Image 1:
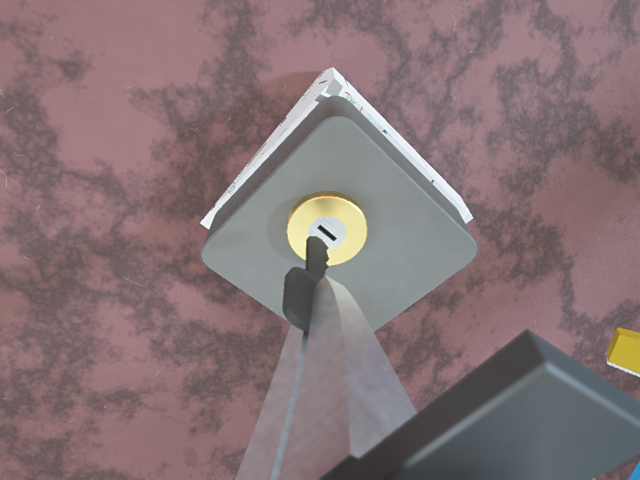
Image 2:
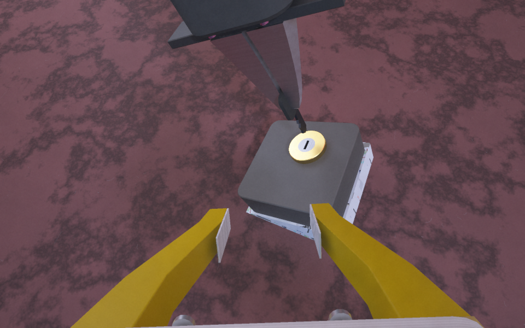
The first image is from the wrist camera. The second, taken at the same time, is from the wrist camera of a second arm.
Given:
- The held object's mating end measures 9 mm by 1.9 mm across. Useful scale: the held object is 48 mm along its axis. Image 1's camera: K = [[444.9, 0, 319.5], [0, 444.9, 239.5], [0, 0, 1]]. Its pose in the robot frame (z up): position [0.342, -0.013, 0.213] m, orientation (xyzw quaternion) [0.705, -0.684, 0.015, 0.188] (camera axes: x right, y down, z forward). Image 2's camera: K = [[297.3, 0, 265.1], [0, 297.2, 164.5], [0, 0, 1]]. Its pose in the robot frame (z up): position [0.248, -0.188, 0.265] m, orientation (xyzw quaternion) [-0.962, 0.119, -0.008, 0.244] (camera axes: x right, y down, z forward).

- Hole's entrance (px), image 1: (327, 233)
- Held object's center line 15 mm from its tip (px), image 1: (317, 263)
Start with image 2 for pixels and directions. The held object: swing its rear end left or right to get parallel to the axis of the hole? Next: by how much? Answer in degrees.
1° right
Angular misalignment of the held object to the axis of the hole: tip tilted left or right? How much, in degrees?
1° right
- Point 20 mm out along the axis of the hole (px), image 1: (328, 262)
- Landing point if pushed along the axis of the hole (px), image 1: (317, 224)
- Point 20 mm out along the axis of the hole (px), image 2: (298, 129)
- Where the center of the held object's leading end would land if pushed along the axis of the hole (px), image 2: (309, 139)
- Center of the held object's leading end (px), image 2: (305, 131)
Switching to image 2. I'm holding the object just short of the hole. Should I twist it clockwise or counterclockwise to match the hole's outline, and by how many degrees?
Clockwise, 8 degrees.
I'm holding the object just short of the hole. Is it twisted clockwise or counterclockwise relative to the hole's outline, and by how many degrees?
Counterclockwise, 8 degrees.
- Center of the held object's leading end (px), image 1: (317, 239)
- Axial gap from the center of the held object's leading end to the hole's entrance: 11.1 mm
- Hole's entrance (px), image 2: (306, 144)
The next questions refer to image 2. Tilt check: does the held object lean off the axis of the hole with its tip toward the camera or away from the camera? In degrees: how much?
1° away
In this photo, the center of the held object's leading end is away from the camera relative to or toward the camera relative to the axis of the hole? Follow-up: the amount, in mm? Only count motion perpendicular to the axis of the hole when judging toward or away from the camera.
4.0 mm away
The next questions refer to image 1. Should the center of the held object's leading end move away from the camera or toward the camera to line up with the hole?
Away
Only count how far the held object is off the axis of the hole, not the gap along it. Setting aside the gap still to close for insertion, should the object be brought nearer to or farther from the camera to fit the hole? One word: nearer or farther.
farther
